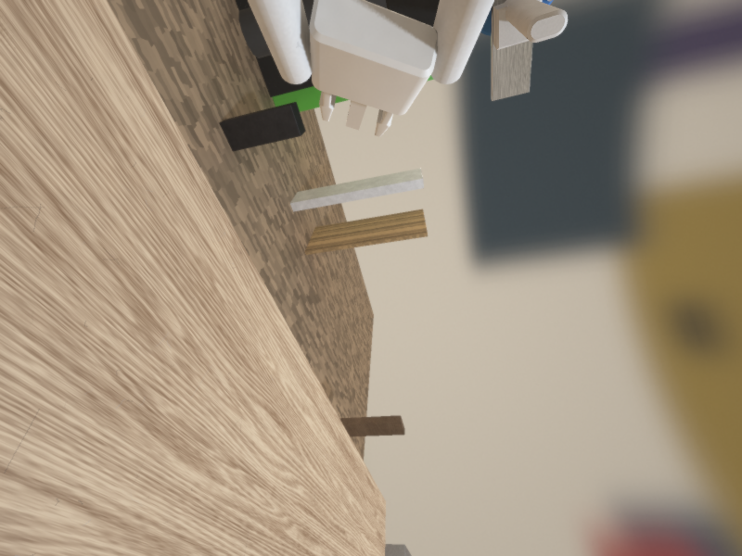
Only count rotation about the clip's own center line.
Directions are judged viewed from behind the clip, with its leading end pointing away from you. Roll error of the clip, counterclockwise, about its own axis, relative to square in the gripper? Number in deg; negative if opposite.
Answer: -12.2
